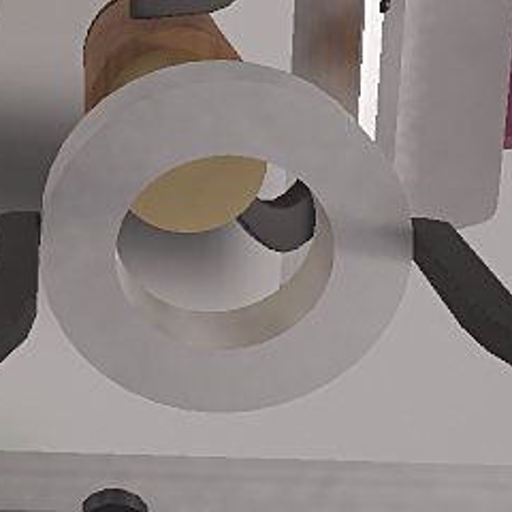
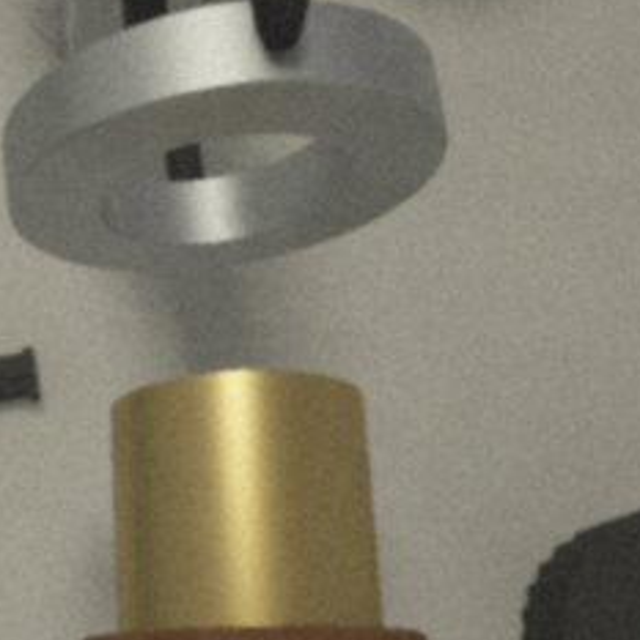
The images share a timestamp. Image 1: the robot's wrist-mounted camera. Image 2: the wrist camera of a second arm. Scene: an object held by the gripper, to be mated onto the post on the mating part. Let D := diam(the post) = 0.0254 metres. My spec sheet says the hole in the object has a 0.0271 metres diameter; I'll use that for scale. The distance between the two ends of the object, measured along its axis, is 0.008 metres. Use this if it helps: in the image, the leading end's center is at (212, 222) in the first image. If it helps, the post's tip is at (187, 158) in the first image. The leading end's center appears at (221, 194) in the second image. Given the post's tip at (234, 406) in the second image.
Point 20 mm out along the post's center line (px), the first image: (205, 210)
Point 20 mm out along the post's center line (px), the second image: (223, 227)
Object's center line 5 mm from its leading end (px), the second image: (215, 152)
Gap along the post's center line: 23.5 mm
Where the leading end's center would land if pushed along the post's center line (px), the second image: (234, 405)
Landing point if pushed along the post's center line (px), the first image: (190, 159)
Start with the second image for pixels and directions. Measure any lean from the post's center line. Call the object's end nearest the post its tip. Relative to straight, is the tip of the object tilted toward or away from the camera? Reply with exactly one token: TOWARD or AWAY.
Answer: AWAY
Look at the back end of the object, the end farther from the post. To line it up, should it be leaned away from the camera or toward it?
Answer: Away
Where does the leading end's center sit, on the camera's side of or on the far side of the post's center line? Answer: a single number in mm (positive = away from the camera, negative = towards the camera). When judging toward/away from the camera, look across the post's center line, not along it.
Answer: -0.5
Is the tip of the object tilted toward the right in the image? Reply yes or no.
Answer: yes
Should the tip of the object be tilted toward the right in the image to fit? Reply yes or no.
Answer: no
